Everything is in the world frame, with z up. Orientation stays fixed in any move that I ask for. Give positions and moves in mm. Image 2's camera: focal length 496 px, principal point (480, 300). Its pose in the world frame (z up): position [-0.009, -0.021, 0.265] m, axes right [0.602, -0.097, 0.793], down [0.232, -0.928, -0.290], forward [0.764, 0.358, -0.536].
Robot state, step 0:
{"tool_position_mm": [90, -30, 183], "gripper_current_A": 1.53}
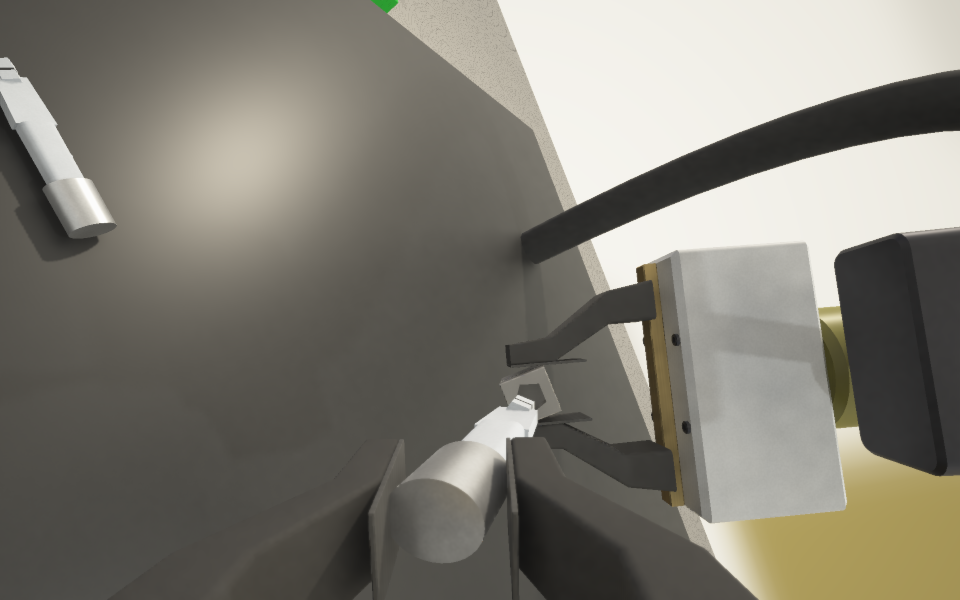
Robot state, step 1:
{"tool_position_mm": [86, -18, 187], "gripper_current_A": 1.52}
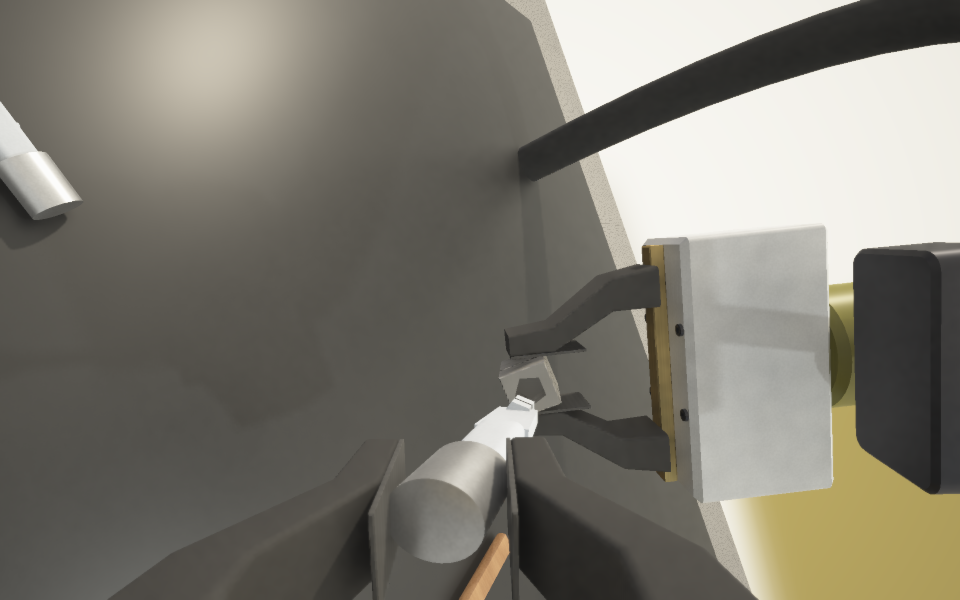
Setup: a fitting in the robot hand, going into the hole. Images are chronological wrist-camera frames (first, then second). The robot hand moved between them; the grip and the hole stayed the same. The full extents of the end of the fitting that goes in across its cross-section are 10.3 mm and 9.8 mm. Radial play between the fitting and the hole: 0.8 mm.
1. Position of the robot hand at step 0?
[90, -30, 183]
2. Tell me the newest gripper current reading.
1.52 A
